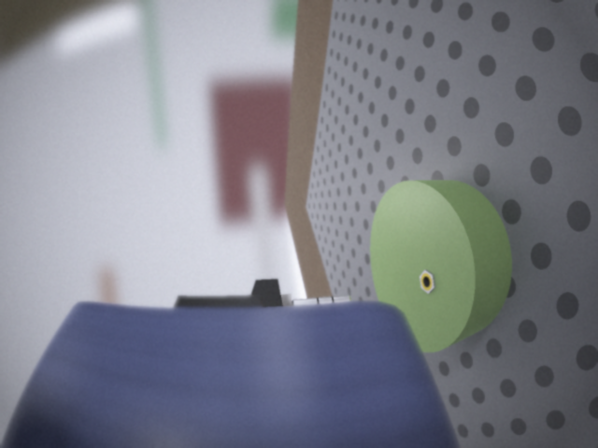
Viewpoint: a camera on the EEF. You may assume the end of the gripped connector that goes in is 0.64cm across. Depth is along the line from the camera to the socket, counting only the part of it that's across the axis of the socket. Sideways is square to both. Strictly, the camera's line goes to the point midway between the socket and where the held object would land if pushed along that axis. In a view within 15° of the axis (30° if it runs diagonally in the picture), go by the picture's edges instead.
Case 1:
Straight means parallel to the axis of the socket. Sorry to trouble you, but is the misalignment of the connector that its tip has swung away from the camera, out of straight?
No

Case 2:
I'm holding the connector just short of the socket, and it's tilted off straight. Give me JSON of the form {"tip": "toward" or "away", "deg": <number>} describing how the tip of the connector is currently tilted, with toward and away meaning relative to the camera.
{"tip": "toward", "deg": 7}

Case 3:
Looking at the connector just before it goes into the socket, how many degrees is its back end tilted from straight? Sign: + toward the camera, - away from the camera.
-7°

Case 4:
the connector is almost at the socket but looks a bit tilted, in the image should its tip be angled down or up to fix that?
its tip should be angled up.
